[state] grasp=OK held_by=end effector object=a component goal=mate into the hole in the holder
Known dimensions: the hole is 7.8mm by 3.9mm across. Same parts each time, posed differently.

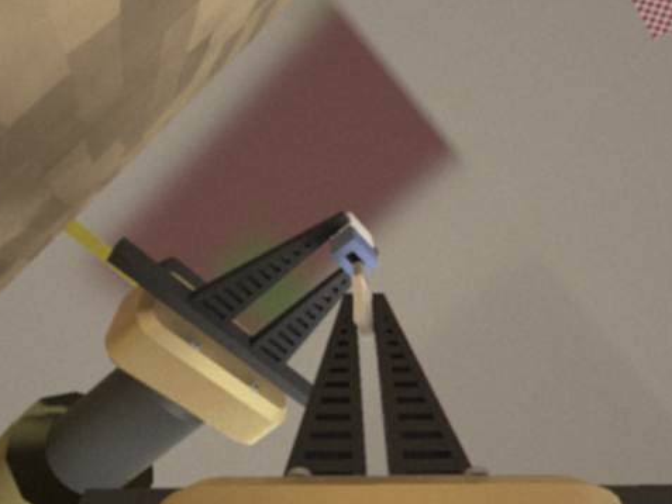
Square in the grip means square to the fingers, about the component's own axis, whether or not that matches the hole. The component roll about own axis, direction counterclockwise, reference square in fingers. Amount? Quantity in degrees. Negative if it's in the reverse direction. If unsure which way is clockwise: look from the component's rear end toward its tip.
24
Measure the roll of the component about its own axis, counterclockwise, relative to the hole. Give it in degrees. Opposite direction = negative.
-15
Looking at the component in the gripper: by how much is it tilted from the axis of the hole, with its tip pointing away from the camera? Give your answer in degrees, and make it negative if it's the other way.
-2
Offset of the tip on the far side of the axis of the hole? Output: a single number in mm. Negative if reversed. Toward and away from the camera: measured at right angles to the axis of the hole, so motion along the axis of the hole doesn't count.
-3.3
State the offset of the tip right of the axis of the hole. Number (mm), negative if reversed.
1.4
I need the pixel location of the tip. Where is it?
(360, 269)
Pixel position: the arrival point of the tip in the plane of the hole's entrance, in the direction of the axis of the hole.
(357, 252)
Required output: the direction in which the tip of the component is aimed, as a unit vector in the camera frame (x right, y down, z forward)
[-0.01, -0.60, 0.80]
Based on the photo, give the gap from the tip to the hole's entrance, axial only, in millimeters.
12.3 mm

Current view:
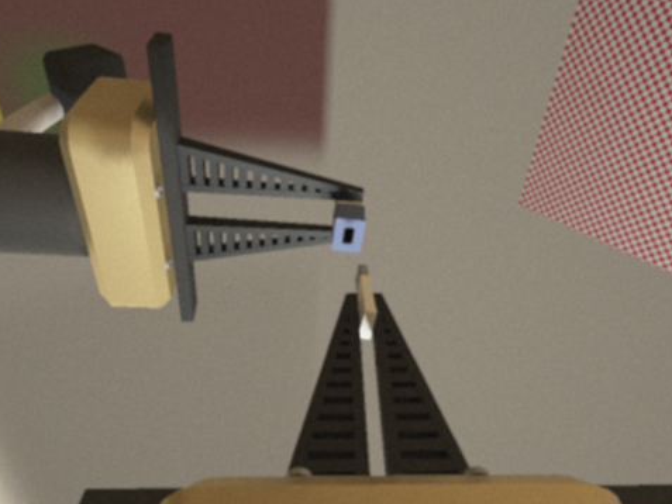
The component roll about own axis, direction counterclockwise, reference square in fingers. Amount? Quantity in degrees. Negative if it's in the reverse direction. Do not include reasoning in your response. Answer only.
-10
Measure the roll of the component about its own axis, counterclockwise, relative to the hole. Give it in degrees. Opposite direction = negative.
-3
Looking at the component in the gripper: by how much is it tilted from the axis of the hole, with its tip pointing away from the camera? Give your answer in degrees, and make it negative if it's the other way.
10
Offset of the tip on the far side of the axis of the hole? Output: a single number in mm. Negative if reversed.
-0.2
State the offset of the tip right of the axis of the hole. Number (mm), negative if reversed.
4.5
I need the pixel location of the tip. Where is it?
(361, 272)
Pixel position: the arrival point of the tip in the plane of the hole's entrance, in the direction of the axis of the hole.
(359, 235)
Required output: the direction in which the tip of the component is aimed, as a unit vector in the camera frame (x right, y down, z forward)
[-0.02, -0.53, 0.85]
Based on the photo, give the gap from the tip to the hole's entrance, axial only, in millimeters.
24.3 mm

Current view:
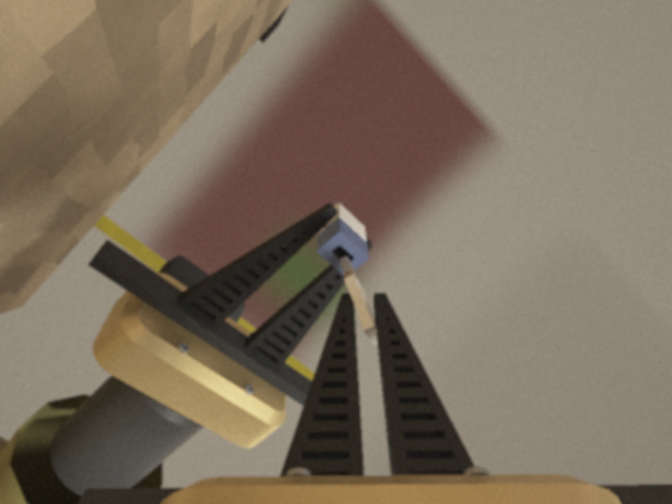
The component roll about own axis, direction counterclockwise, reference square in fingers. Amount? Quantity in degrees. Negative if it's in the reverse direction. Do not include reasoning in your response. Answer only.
24
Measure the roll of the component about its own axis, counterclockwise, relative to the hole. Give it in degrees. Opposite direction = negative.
-18
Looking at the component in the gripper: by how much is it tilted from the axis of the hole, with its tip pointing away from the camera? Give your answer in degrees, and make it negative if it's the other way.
-15
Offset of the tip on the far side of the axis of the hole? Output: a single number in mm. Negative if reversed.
1.2
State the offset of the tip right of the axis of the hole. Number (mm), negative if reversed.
0.9
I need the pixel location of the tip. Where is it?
(346, 263)
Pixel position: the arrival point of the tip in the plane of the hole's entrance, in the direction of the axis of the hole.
(345, 257)
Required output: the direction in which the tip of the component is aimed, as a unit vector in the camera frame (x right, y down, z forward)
[-0.26, -0.74, 0.62]
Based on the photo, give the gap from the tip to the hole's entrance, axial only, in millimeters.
3.9 mm
